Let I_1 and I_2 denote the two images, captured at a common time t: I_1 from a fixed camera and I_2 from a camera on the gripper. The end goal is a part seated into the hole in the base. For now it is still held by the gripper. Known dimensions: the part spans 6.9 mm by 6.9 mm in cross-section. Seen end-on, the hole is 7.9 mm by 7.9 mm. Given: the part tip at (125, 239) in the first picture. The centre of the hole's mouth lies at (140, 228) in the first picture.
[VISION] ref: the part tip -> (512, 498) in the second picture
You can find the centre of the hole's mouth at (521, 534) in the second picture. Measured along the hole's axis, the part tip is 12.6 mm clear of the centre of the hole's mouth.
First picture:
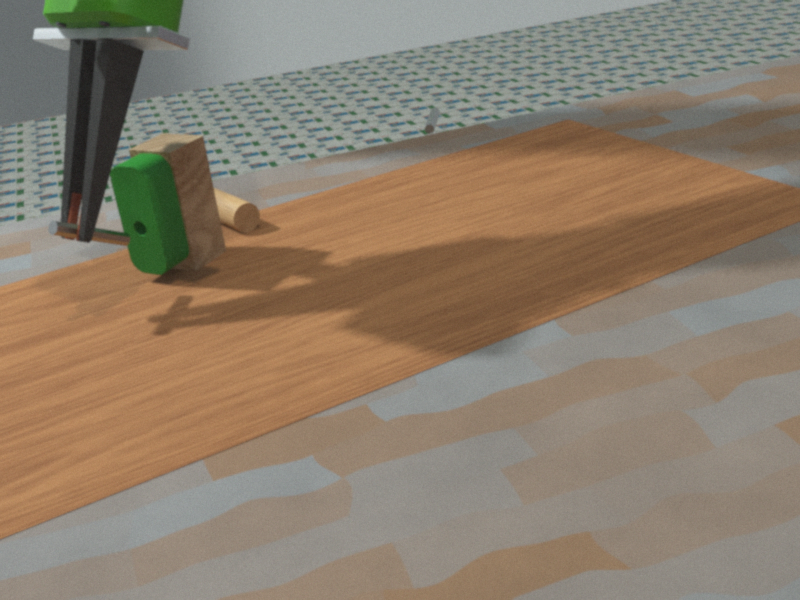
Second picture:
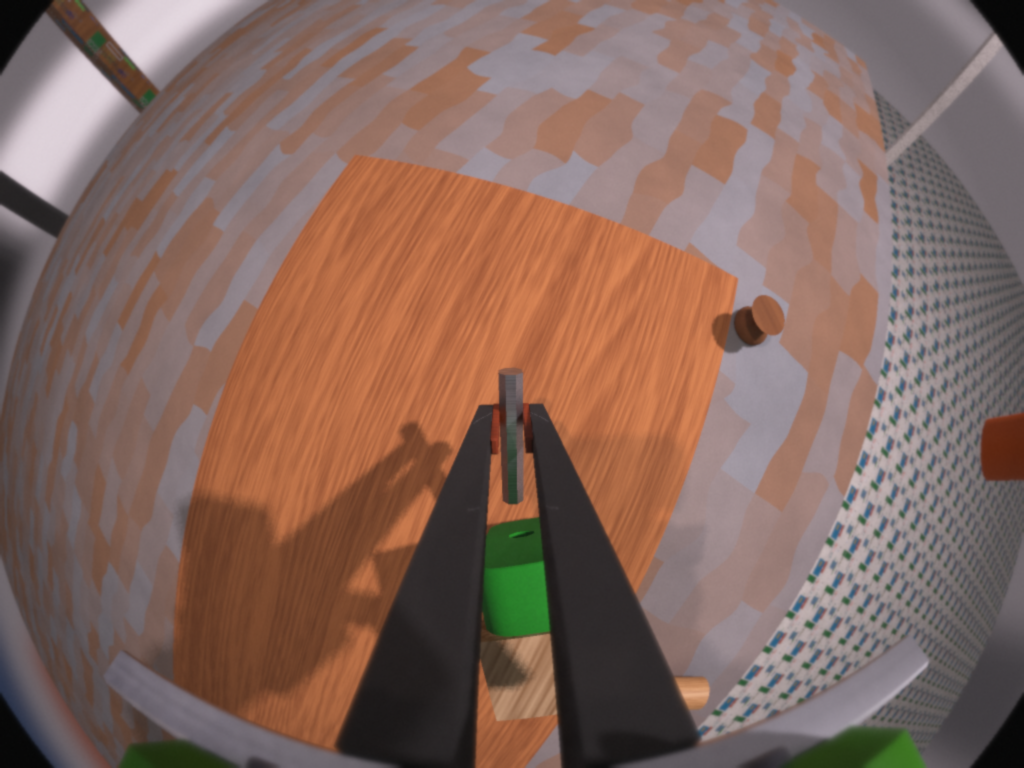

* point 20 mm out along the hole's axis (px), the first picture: (114, 243)
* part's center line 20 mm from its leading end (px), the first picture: (93, 234)
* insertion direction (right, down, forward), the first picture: [0.46, -0.44, 0.77]
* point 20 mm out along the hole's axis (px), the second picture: (511, 476)
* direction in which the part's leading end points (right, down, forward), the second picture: [0.02, 0.94, 0.33]
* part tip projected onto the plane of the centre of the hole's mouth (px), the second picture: (519, 534)
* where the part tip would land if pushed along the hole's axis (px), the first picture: (141, 230)

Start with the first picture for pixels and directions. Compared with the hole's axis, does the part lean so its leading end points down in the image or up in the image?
down

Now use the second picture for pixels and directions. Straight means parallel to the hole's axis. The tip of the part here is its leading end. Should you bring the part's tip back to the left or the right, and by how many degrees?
The right, 7.0°

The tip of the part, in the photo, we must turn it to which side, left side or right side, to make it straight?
right
